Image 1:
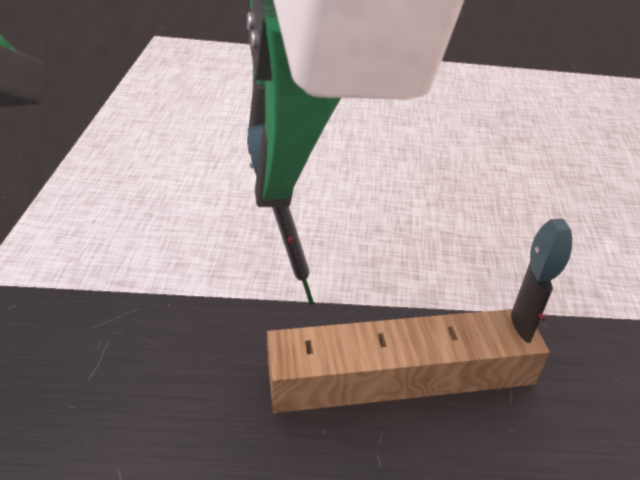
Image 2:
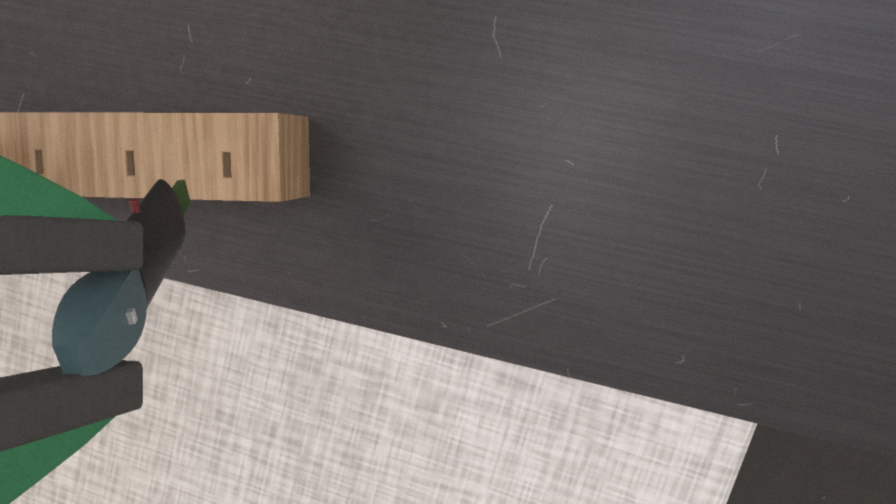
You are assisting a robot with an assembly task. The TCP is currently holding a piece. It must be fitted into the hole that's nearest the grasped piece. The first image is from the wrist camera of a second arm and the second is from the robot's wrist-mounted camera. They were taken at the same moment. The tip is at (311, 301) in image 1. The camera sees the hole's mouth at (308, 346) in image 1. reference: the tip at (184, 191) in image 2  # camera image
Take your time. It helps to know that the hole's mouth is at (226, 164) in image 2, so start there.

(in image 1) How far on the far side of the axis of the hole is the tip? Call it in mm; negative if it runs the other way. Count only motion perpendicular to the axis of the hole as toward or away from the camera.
6
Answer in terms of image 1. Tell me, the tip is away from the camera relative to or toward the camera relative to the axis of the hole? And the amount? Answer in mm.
6 mm away
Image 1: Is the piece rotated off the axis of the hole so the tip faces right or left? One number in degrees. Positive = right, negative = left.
18
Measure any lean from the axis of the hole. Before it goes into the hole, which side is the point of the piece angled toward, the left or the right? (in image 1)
It's angled toward the right.
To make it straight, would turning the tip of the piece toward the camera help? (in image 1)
No
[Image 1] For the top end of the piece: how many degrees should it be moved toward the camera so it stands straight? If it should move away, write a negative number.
+17°
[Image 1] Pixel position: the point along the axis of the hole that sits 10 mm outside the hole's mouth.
(309, 330)
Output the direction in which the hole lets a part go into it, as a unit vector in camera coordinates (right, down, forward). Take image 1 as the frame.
[-0.04, 0.75, 0.66]
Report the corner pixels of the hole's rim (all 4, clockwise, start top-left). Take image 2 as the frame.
(221, 152), (230, 152), (230, 177), (222, 177)
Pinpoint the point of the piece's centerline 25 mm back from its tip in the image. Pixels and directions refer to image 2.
(155, 235)
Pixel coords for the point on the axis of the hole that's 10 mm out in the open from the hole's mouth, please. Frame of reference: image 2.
(207, 165)
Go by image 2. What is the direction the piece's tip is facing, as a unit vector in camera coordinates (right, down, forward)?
[-0.09, -0.47, 0.88]
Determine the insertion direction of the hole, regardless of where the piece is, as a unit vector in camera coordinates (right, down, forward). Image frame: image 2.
[0.17, -0.15, 0.97]
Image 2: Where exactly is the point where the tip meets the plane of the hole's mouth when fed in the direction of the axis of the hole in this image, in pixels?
(223, 186)
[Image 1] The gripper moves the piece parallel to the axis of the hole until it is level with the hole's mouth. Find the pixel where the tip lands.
(309, 334)
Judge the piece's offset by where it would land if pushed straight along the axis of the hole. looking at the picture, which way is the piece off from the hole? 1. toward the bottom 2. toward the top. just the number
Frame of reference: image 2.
1
